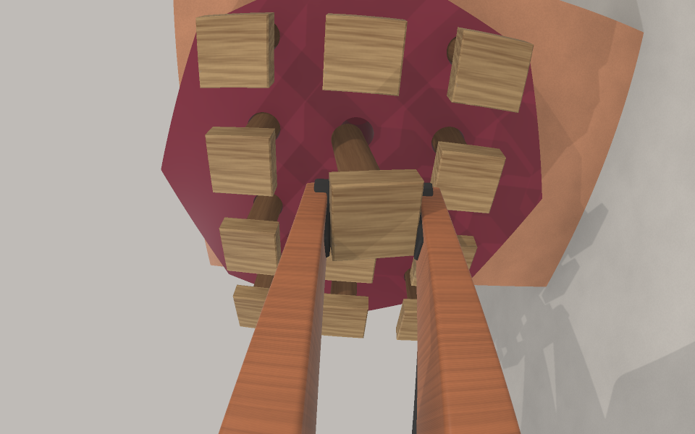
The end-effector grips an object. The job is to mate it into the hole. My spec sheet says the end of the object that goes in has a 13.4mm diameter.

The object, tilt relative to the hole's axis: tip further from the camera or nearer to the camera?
further
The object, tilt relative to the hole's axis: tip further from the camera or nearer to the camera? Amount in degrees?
4.5 degrees further
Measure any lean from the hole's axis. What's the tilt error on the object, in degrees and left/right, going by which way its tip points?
8.8° left
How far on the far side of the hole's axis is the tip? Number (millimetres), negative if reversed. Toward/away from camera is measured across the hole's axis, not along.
+1.6
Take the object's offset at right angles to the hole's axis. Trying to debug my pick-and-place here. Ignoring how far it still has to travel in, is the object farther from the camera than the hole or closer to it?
Farther
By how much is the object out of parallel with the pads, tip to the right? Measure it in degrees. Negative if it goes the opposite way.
-9.0
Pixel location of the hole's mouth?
(356, 133)
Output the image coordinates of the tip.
(347, 139)
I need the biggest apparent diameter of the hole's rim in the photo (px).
35
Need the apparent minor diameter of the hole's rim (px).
32
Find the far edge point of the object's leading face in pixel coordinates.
(346, 153)
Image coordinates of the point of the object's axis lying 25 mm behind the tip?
(355, 162)
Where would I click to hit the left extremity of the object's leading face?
(331, 138)
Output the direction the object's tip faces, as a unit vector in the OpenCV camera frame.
[-0.12, -0.52, 0.85]
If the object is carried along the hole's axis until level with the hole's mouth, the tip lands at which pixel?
(347, 136)
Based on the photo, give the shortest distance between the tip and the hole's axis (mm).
3.9
